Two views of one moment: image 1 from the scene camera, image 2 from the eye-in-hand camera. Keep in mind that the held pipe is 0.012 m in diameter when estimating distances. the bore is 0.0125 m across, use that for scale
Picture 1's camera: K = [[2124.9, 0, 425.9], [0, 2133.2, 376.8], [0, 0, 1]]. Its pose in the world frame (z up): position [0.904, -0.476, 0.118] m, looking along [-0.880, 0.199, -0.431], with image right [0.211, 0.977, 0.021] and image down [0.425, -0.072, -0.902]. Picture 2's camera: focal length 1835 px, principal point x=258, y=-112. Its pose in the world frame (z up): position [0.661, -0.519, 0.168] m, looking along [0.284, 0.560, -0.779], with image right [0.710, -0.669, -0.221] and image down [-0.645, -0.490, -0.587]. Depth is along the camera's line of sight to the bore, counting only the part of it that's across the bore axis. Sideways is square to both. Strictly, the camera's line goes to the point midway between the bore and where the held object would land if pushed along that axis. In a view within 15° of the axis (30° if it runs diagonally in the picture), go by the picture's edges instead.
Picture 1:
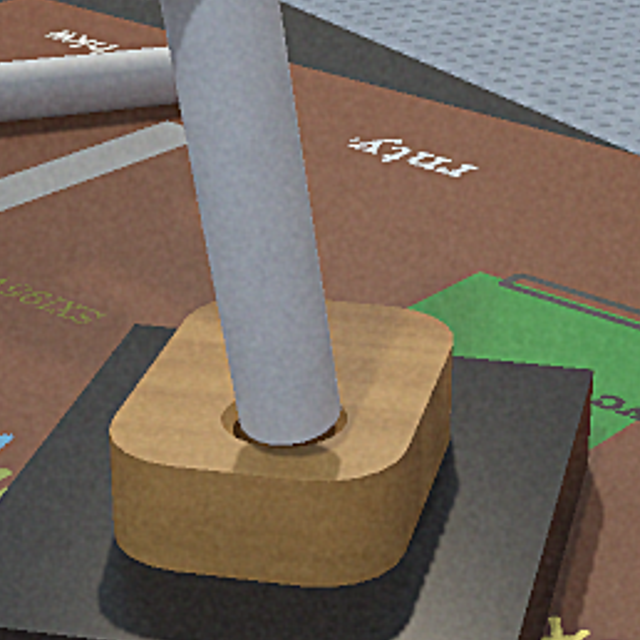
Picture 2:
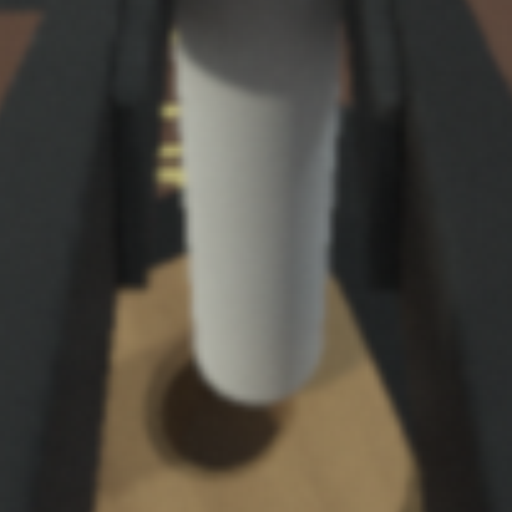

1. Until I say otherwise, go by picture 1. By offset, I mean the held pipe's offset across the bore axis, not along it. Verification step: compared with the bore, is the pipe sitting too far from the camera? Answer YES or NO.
NO

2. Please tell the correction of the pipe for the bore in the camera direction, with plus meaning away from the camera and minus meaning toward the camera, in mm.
+6 mm
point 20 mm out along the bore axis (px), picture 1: x=283, y=264
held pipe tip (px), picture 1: x=290, y=412
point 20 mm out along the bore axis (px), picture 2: x=165, y=317
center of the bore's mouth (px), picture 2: x=219, y=402

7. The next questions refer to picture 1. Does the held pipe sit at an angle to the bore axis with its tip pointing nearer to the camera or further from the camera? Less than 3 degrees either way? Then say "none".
further

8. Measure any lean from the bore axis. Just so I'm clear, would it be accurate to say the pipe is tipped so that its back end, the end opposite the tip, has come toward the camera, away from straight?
Yes

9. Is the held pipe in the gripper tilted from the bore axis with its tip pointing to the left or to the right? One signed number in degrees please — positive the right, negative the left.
7

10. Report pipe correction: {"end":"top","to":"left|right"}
{"end":"top","to":"right"}
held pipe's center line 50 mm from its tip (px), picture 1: x=224, y=28
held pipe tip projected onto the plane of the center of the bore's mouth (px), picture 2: x=267, y=357
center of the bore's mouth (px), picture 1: x=284, y=418
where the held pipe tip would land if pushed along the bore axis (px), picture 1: x=290, y=441
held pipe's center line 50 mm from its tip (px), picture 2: x=258, y=69
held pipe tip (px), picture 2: x=258, y=342
